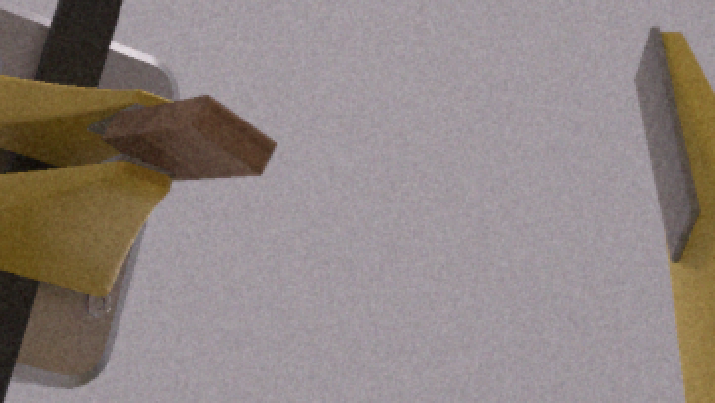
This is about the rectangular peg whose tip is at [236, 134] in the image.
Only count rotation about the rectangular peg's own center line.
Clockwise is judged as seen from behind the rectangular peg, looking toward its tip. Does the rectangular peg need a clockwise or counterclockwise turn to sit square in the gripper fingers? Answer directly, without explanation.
clockwise
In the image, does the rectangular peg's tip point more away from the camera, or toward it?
toward
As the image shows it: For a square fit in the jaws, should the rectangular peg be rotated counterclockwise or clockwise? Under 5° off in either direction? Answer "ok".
counterclockwise
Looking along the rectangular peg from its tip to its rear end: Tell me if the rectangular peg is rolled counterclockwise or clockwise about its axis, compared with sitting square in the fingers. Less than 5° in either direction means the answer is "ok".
clockwise
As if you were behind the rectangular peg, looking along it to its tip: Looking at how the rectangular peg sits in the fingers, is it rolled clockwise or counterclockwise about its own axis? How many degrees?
14° counterclockwise
